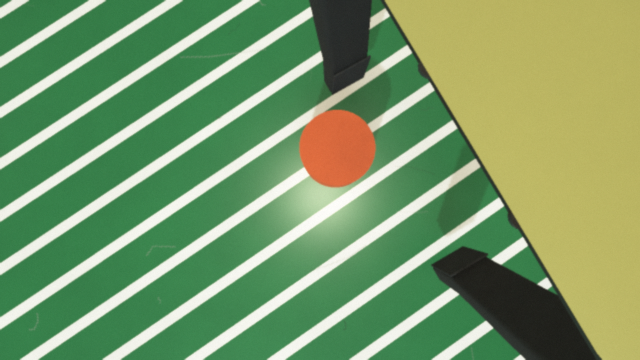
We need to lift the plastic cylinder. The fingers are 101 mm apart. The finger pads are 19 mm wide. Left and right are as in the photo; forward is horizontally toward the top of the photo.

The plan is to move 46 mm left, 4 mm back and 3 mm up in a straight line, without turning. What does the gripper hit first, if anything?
Nothing
